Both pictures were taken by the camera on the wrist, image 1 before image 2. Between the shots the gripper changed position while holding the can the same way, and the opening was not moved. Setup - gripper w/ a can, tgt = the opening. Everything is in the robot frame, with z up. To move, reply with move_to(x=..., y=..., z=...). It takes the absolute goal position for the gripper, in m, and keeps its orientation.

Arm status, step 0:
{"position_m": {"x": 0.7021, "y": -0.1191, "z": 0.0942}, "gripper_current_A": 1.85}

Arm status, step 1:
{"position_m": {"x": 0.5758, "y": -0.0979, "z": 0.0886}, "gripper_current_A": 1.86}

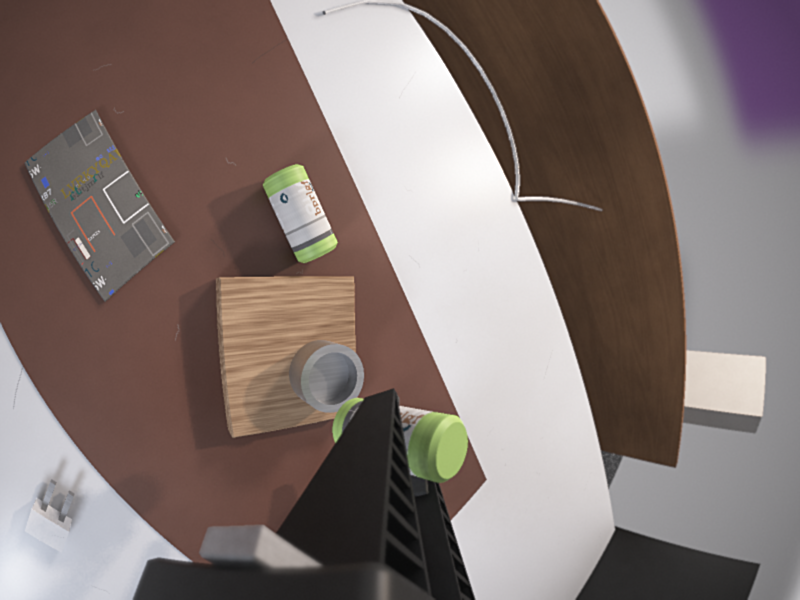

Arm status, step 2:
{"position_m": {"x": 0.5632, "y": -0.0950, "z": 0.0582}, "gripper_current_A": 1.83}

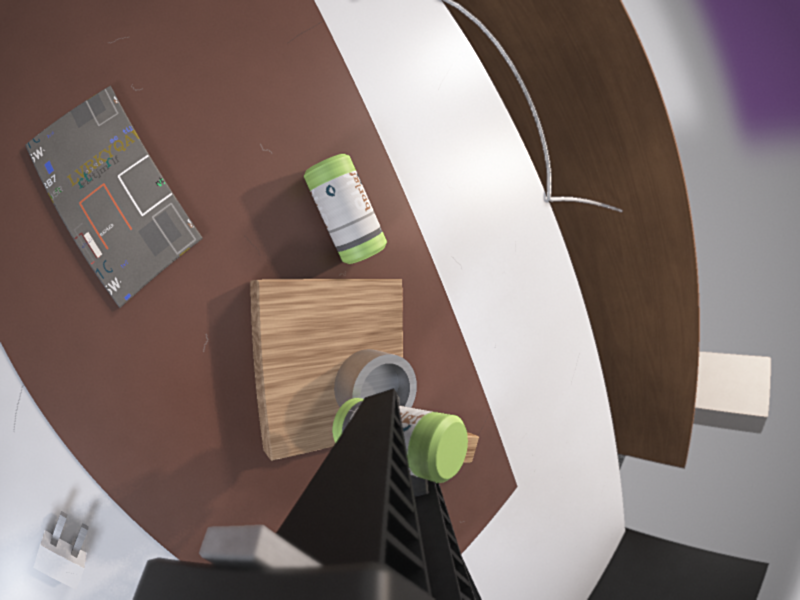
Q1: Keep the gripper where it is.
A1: move_to(x=0.5632, y=-0.0950, z=0.0582)
